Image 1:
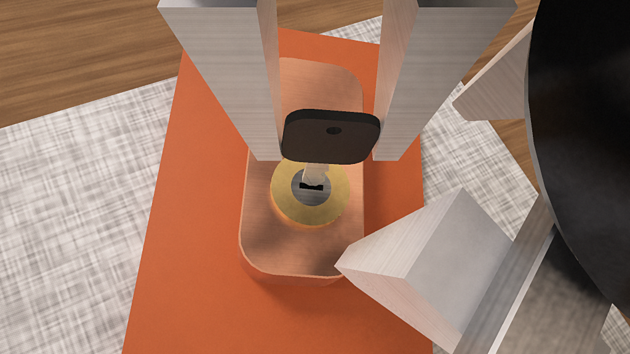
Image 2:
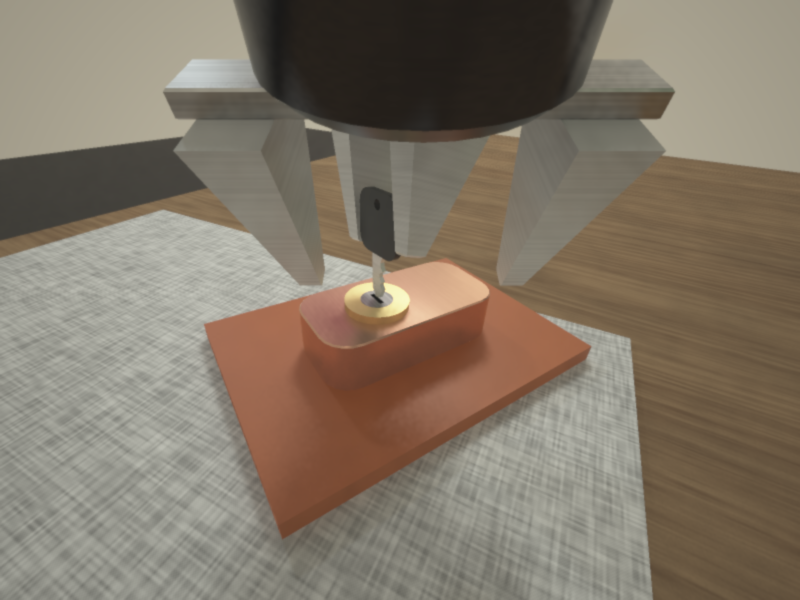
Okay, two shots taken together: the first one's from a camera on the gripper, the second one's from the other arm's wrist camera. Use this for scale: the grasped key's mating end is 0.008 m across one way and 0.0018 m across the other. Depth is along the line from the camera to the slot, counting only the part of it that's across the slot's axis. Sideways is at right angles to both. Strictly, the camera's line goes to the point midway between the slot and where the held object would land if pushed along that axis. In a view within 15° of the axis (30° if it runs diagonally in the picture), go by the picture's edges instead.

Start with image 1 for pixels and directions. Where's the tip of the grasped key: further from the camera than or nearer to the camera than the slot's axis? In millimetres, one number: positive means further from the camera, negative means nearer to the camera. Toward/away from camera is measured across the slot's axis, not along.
+0.9

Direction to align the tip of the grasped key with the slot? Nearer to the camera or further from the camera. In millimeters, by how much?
Nearer, 0.9 mm

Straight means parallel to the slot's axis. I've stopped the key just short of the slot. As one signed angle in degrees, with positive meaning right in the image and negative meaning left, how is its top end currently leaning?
-3°

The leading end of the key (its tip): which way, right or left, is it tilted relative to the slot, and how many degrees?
Right, 3°
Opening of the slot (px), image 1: [311, 186]
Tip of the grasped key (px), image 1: [312, 183]
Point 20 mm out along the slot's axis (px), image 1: [323, 163]
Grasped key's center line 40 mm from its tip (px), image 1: [334, 123]
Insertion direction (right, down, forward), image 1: [-0.19, 0.37, 0.91]
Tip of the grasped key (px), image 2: [379, 296]
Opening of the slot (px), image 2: [377, 298]
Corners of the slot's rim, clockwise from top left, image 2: [369, 294], [374, 293], [384, 302], [379, 303]
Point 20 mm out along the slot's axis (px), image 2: [377, 255]
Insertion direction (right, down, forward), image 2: [-0.05, 0.84, 0.54]
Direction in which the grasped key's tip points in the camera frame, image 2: [-0.04, 0.87, 0.50]
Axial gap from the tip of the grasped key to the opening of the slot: 1.1 mm
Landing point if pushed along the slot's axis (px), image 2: [379, 298]
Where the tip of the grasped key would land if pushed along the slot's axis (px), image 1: [312, 184]

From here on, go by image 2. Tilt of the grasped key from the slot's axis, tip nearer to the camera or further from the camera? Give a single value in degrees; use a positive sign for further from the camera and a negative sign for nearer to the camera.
-3

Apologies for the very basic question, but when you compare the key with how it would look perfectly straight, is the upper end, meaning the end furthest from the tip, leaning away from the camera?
Yes
